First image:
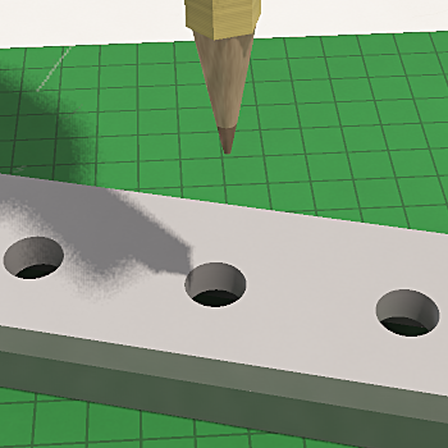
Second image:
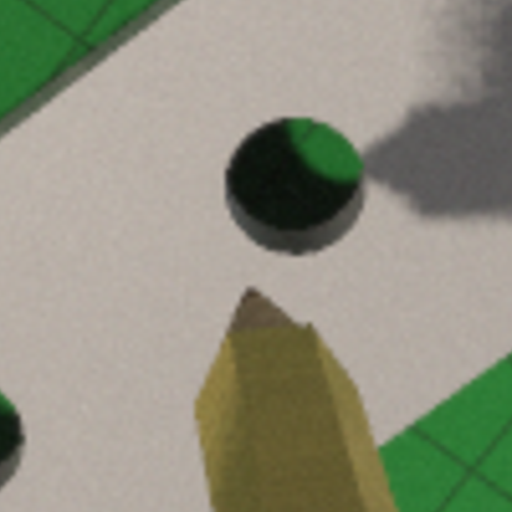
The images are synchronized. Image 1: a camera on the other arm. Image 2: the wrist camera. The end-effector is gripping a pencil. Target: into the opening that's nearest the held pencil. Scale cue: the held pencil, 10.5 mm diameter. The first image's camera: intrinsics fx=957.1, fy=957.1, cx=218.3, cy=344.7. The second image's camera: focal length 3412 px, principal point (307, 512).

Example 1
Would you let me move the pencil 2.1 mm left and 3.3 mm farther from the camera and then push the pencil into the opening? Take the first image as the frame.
Not yet. Swing the pencil's back end 3 degrees closer to the camera, pivoting on its leading end. Then make that move, and push it straight in.
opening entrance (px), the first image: (215, 284)
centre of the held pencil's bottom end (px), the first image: (227, 152)
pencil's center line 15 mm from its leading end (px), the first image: (224, 62)
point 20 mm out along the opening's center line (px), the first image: (214, 199)
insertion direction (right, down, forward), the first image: [0.01, 0.64, 0.77]
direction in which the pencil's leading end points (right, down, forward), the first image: [0.03, 0.69, 0.73]
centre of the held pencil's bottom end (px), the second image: (250, 294)
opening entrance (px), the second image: (295, 186)
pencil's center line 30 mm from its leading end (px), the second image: (287, 442)
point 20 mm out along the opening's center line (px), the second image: (302, 255)
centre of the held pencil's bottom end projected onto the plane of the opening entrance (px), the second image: (245, 178)
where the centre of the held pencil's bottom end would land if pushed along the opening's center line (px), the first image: (227, 297)
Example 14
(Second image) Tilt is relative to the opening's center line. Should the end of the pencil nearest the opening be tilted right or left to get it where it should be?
right
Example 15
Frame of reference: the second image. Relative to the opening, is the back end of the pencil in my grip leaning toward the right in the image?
Yes
